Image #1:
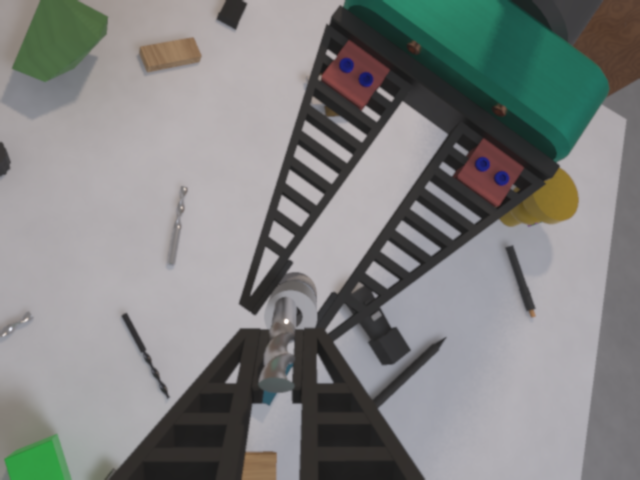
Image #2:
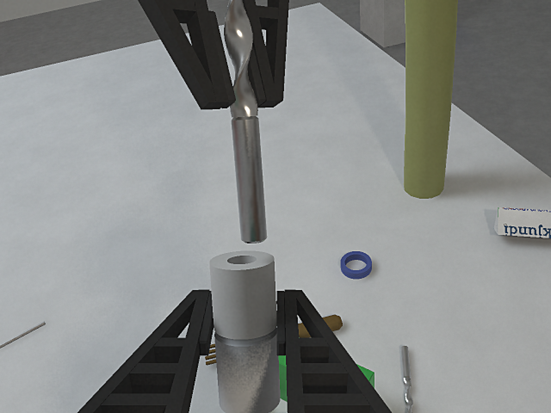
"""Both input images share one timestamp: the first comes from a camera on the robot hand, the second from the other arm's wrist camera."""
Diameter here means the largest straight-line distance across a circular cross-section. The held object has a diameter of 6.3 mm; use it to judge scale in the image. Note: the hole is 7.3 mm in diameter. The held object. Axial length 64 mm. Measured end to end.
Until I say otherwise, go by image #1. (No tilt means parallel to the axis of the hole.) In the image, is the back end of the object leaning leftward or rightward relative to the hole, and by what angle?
Rightward, 2°
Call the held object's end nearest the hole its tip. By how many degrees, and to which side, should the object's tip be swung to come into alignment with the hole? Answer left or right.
2 degrees, right
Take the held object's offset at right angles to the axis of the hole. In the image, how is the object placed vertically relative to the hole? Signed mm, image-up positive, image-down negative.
+4 mm
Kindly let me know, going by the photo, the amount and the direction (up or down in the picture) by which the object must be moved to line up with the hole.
Down, 4 mm
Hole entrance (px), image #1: x=290, y=316
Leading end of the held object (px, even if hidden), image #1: x=285, y=306
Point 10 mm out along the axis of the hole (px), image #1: x=289, y=324
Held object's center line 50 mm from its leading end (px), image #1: x=279, y=359
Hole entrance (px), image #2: x=241, y=259
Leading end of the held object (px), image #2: x=254, y=240
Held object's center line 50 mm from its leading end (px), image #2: x=237, y=18
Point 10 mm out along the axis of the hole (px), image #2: x=239, y=219
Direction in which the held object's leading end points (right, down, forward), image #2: [0.07, 0.98, 0.20]
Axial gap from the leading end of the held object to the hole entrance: 5 mm
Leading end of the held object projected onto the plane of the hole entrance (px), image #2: x=255, y=262
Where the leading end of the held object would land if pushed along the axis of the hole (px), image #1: x=286, y=303
